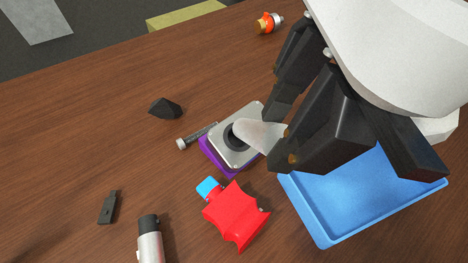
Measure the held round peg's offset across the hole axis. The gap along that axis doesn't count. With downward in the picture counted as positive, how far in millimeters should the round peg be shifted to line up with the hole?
+5.3 mm

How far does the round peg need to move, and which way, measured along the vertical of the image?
5.3 mm toward the bottom

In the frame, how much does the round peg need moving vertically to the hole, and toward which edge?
5.3 mm, toward the bottom edge

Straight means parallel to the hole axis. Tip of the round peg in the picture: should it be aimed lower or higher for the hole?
lower

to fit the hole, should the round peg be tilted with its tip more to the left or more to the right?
left
